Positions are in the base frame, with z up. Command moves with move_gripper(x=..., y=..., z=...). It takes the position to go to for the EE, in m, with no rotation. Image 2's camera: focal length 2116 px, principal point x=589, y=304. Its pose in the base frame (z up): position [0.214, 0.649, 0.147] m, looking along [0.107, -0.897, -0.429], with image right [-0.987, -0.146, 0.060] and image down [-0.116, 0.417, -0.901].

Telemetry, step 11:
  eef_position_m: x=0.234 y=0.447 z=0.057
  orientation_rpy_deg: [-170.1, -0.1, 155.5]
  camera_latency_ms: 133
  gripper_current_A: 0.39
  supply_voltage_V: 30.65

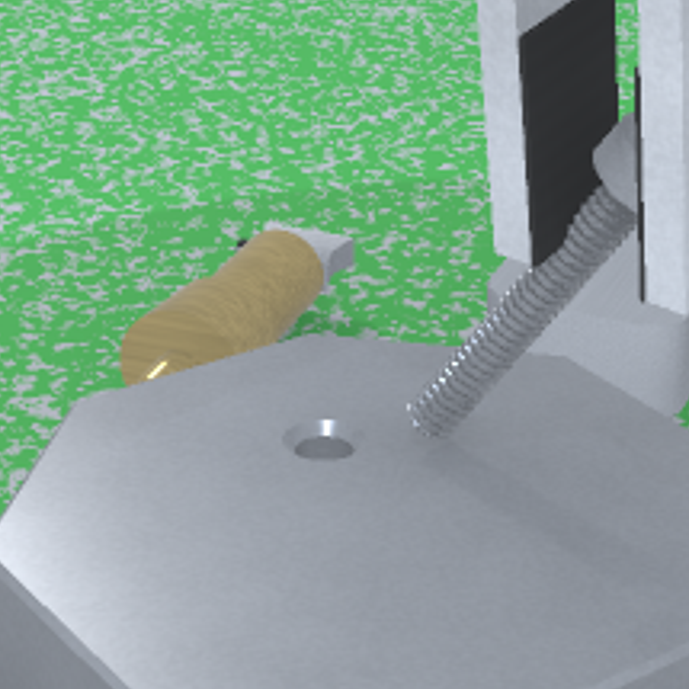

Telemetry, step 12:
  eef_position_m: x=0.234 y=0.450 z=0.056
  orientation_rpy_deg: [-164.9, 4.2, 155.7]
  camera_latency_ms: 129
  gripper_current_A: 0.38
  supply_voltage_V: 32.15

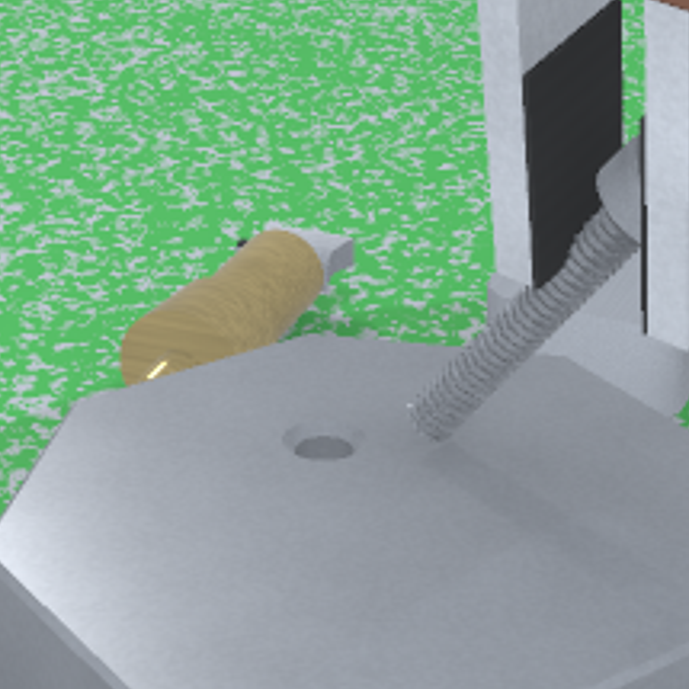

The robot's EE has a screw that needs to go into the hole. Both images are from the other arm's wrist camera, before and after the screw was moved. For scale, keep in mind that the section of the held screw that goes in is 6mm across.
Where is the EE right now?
x=0.234 y=0.450 z=0.056
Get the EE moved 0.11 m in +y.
move_gripper(x=0.234, y=0.560, z=0.056)
